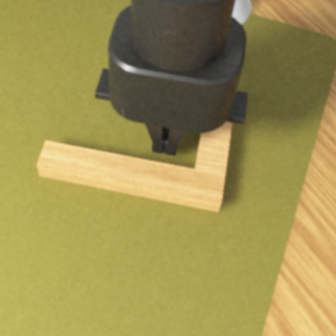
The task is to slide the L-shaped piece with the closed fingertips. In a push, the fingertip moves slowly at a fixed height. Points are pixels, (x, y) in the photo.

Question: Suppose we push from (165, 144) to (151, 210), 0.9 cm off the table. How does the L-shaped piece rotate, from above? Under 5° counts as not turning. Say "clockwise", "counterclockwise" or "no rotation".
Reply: no rotation
